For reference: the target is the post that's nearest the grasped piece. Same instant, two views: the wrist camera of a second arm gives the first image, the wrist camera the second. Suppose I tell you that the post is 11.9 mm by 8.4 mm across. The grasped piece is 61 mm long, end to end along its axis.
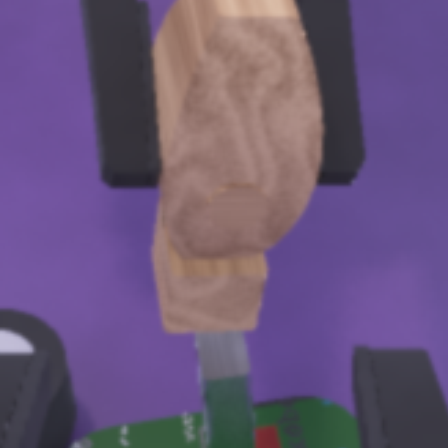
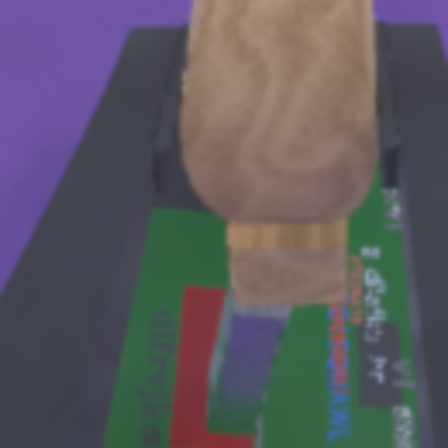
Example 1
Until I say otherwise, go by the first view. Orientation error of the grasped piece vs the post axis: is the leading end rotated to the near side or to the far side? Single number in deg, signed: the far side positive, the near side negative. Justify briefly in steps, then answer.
If it were straight, the grasped piece would be seen about 42° from end-on
It's seen about 44° from end-on
Its tail end leans 44 - 42 = 2° to the far side, so its leading end points to the near side
Final answer: -2
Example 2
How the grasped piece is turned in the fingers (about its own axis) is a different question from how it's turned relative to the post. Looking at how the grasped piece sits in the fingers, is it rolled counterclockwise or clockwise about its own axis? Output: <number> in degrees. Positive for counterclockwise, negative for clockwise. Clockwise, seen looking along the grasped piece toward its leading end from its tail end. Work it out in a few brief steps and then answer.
Across its leading end, its midline runs from (157, 292) to (247, 289)
Square in the fingers, that would run from (157, 292) to (247, 289)
So it's rolled about 0°
Final answer: 0
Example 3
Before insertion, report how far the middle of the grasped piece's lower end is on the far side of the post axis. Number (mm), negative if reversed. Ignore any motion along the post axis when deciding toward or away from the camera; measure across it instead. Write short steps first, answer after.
The first view: leading end at (202, 290), post at (222, 350)
The second view: leading end at (290, 244), post at (263, 279)
Let g be the gap along the axis, d the offset away from the first view's camera, and s the offset to the right in the first view
s ≈ -2.2 mm
In the first view it looks 10.3 mm out along the axis: 0.64 g + 0.77 d + 0.01 s = 10.3
In the second view it looks 5.5 mm out along the axis: 0.54 g - 0.83 d - 0.1 s = 5.5
Solving: g = 13.3 mm, d = 2.3 mm
Final answer: 2.3
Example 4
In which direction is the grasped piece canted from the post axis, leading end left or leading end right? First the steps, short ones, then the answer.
Leading end at (202, 290)
50 mm back along its center line: (242, 53)
If it were straight, that would be at (178, 57)
The difference has a component of 63.4 px right
At about 6.95 px/mm, that's 63.4 / 6.95 = 9.1 mm
Its tail end leans asin(9.1 / 50) = 10° that way, so its leading end points left
Final answer: Left
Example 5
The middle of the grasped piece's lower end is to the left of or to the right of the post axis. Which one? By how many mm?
Left, 2.2 mm
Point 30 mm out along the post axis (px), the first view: (210, 229)
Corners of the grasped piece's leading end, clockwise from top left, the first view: (151, 251), (239, 250), (256, 331), (163, 334)
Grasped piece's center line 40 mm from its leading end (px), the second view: (282, 52)
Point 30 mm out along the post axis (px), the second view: (295, 154)
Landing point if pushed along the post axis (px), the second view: (276, 296)
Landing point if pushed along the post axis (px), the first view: (208, 341)
